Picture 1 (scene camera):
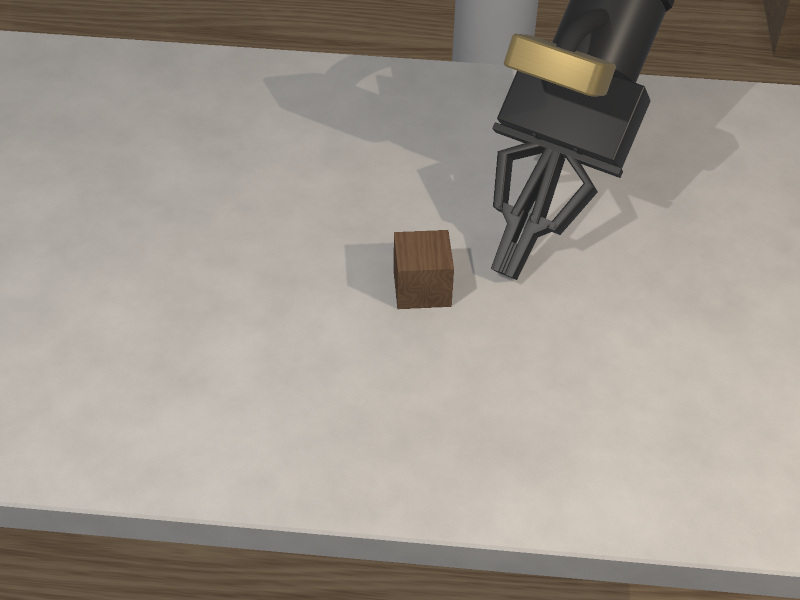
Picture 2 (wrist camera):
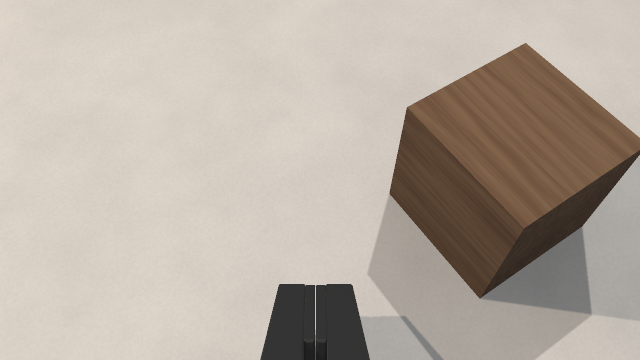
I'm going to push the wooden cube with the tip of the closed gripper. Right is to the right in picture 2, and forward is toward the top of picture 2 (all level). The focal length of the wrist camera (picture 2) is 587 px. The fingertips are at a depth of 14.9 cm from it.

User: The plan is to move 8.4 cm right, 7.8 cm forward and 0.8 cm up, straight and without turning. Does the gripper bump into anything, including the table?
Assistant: Yes.

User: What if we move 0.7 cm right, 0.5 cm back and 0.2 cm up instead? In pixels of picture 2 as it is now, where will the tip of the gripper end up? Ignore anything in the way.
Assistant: [343, 327]

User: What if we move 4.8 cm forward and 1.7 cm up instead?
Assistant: [317, 122]

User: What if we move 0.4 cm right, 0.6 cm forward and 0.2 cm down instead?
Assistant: [331, 291]
